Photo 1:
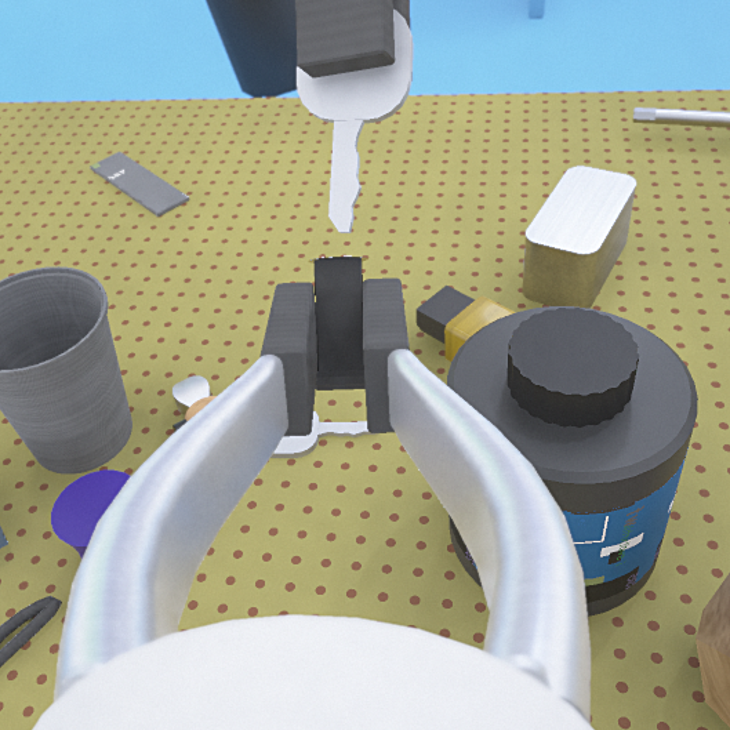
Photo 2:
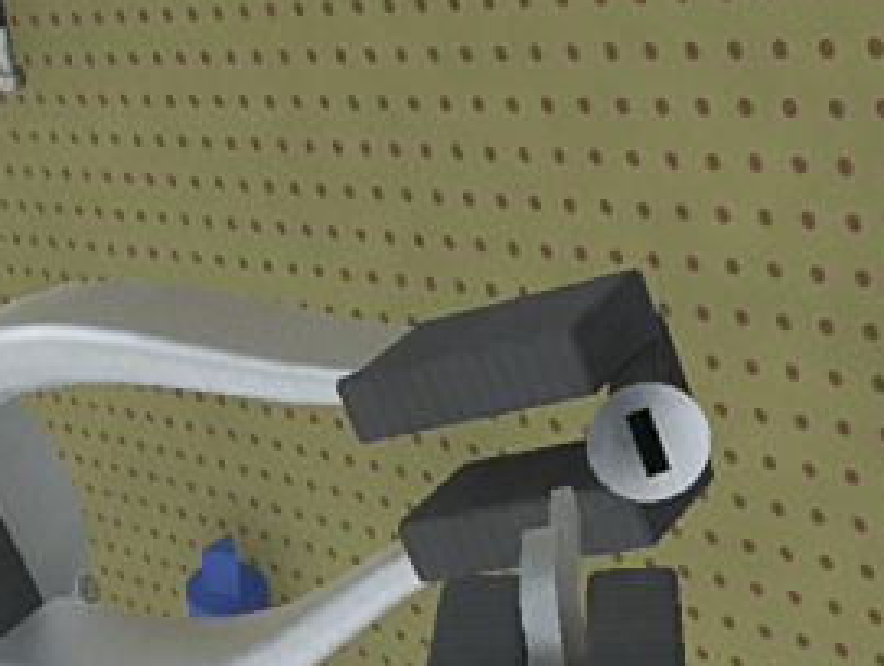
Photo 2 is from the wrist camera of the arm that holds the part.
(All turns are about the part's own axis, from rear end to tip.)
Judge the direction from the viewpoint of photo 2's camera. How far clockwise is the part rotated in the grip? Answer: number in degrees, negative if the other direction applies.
-7.5

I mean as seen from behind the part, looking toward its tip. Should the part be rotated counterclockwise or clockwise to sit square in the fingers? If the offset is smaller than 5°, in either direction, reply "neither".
clockwise

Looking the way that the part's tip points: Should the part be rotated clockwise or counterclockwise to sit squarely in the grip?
clockwise
